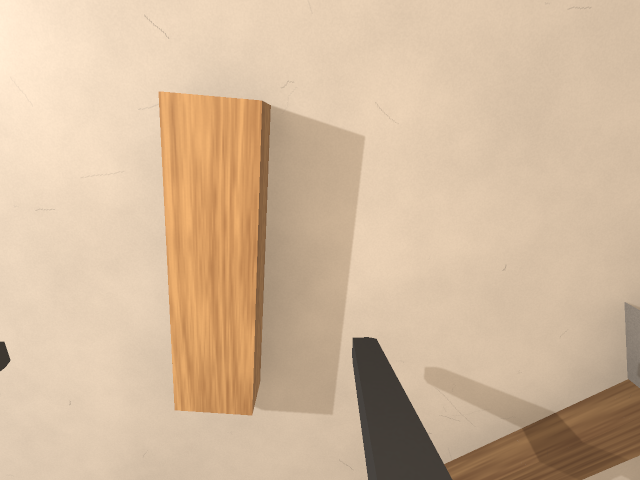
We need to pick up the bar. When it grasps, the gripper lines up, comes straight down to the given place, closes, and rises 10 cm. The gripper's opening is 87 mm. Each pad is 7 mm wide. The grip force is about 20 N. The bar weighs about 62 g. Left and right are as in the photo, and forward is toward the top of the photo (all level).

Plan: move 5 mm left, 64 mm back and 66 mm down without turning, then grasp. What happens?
It's held firmly, and lifts cleanly.
